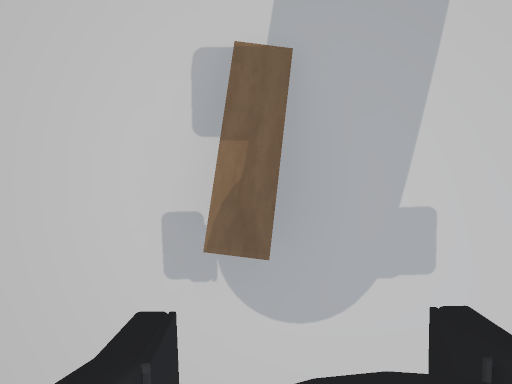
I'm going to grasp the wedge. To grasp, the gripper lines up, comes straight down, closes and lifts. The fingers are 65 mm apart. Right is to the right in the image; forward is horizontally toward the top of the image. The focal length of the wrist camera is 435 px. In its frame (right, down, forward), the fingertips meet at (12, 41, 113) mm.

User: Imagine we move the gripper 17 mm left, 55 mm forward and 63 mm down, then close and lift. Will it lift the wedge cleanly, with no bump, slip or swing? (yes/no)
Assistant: yes
